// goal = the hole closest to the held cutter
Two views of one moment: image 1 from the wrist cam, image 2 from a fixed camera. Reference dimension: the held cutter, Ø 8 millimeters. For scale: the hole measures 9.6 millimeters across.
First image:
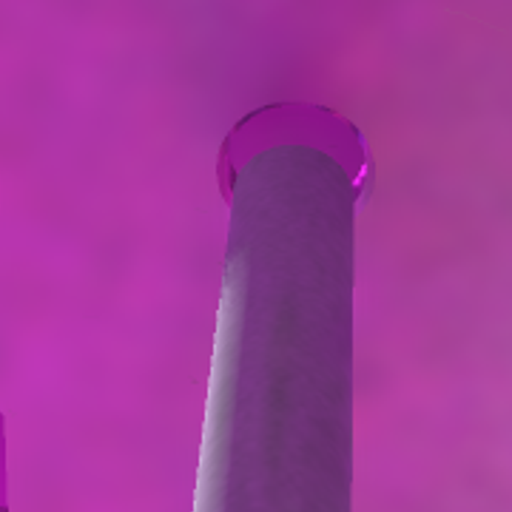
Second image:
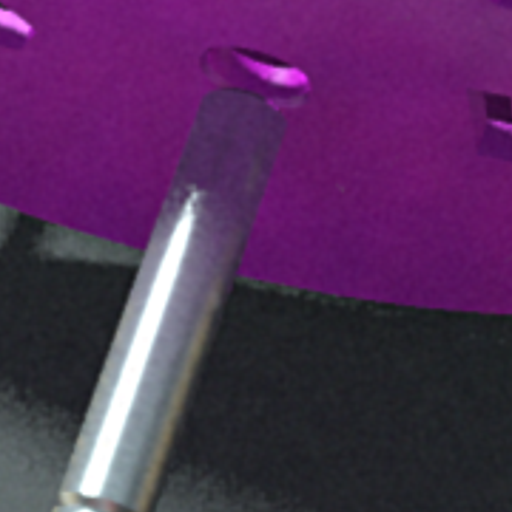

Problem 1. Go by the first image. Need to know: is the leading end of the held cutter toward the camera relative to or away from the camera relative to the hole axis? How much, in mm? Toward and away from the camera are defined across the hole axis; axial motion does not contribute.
0 mm
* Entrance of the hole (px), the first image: [295, 172]
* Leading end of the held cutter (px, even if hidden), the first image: [293, 192]
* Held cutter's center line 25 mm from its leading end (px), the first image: [278, 421]
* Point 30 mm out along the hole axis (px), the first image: [277, 445]
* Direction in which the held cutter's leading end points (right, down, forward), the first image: [0.09, -0.37, 0.92]
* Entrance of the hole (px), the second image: [256, 77]
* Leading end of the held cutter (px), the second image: [247, 105]
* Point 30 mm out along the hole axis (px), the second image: [148, 384]
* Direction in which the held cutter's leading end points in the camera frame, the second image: [0.27, -0.80, 0.54]
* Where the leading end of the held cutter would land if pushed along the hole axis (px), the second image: [256, 77]
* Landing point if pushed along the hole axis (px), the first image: [295, 171]
